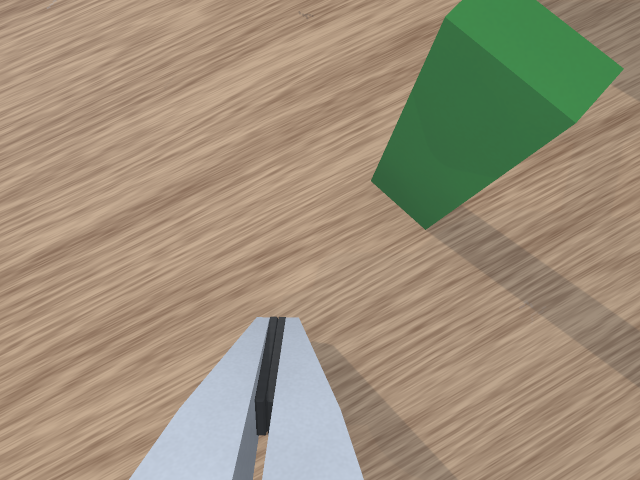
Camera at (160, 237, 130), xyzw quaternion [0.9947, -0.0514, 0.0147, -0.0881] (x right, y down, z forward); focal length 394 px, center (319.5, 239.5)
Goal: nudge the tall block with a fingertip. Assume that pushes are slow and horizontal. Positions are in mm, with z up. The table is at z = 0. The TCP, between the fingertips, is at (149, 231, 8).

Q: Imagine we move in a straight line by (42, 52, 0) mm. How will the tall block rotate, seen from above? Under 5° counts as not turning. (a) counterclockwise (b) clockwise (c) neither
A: b

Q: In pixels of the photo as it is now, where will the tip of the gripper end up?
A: (392, 156)

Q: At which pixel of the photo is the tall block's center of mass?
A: (447, 147)
